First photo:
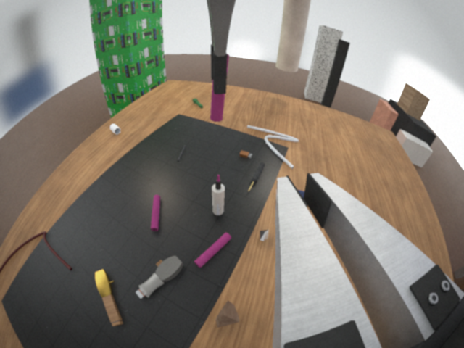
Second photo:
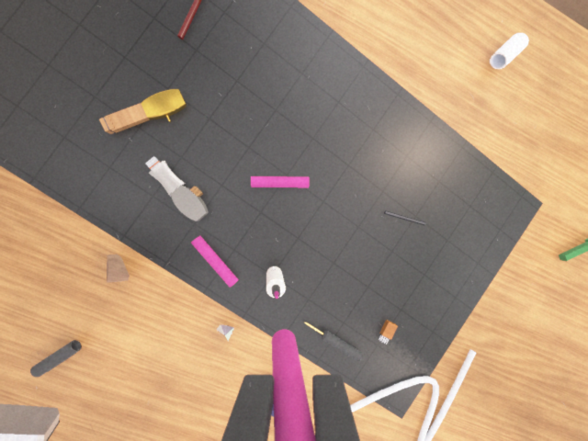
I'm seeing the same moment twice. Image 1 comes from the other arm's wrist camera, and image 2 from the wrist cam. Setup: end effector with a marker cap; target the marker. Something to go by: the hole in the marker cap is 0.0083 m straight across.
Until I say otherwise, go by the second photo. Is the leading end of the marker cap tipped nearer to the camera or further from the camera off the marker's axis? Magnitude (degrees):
2.8° nearer
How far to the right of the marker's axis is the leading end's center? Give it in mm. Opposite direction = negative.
0.9
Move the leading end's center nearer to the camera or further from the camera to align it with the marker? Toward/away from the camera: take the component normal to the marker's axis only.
Further
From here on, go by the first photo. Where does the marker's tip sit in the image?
[218, 175]
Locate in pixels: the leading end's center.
[216, 119]
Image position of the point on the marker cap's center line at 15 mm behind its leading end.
[217, 103]
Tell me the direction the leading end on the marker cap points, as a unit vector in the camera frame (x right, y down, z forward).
[-0.11, 0.69, 0.71]
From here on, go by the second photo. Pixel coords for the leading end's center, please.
[283, 340]
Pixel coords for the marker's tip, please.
[276, 297]
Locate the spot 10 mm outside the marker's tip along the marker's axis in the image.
[277, 301]
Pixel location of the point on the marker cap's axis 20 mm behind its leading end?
[286, 369]
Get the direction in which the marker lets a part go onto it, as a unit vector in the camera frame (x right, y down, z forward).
[-0.12, -0.04, 0.99]
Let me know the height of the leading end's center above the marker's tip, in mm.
69.2
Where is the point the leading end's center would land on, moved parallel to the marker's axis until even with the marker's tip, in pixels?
[277, 293]
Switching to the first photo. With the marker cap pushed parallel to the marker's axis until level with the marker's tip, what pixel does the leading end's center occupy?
[216, 175]
